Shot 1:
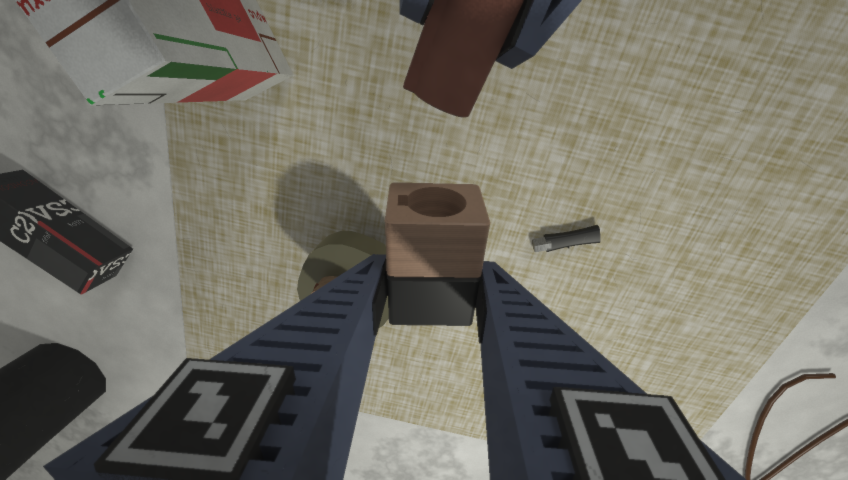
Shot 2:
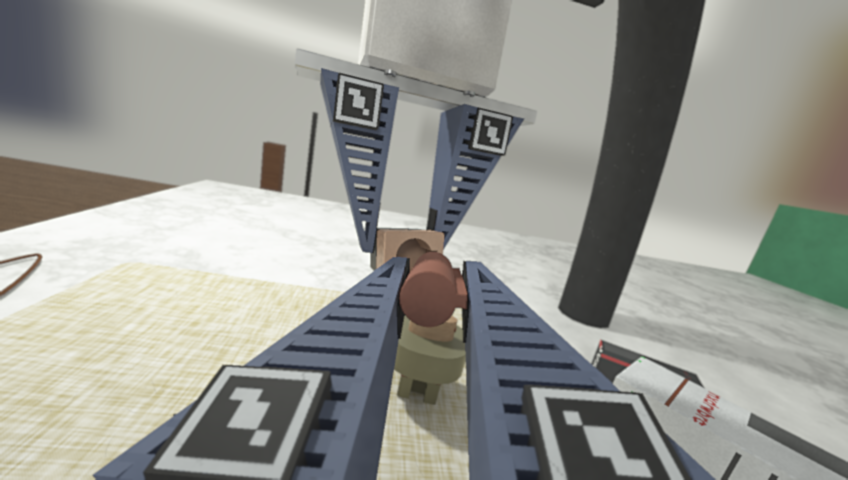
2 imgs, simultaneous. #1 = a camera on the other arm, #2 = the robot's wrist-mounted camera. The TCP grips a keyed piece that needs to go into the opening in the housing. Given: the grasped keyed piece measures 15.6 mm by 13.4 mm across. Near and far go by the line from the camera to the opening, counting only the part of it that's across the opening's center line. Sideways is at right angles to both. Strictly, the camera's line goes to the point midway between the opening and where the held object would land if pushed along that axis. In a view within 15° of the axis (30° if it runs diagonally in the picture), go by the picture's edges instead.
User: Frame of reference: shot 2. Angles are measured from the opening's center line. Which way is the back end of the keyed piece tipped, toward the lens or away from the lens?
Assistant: Toward the lens
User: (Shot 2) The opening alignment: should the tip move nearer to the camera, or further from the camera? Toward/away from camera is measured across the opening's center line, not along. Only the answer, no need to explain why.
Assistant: nearer
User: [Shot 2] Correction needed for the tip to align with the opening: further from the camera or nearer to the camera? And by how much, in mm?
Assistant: 1.0 mm nearer
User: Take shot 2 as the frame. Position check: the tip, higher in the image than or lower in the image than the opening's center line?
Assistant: lower
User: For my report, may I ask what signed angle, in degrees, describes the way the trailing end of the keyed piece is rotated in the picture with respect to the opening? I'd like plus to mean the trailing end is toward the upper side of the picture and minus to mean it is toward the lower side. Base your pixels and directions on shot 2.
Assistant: -9°
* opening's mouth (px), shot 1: (436, 201)
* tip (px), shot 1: (440, 103)
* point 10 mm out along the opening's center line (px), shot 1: (438, 163)
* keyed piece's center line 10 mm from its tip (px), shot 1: (461, 55)
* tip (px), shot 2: (433, 271)
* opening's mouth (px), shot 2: (414, 257)
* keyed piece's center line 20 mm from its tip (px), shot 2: (431, 283)
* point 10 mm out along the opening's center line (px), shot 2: (421, 260)
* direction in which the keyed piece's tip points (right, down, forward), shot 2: [0.06, -0.11, 0.99]
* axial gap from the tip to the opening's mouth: 23.1 mm
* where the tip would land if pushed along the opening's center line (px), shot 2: (414, 262)
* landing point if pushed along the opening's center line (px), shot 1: (435, 197)
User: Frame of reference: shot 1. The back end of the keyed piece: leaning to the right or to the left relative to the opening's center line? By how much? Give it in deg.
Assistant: 20 degrees right
